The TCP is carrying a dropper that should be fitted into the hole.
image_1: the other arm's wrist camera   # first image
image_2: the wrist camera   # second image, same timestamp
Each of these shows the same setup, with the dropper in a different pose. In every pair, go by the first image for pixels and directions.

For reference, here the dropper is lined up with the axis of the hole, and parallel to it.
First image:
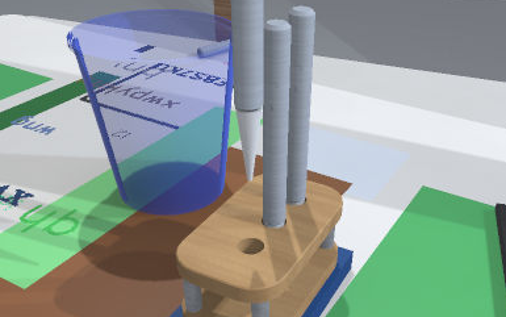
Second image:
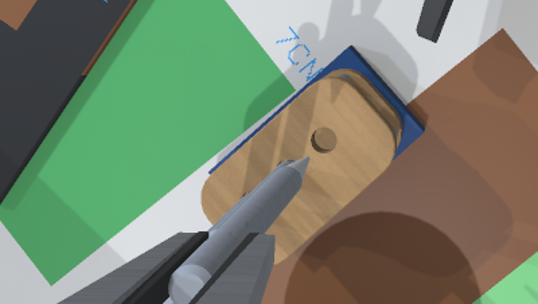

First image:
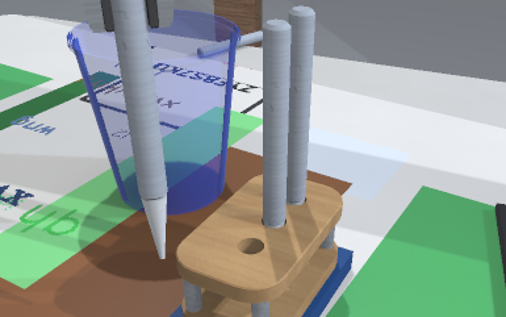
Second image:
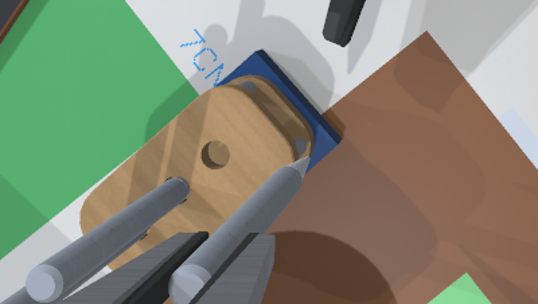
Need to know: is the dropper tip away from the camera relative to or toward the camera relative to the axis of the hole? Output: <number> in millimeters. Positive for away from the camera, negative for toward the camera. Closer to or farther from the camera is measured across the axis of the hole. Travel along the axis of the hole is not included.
-5
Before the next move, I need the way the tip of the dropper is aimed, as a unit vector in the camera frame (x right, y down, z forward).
[-0.02, 0.80, 0.60]

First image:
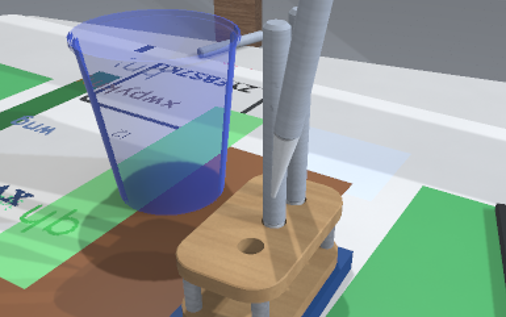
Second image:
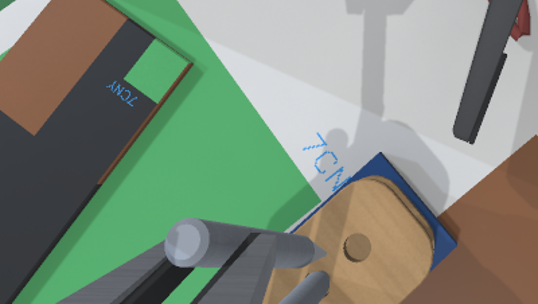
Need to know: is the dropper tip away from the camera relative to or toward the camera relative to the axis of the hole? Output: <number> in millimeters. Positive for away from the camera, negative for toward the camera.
1
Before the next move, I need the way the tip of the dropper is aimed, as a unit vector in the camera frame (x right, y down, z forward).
[-0.18, 0.71, 0.68]
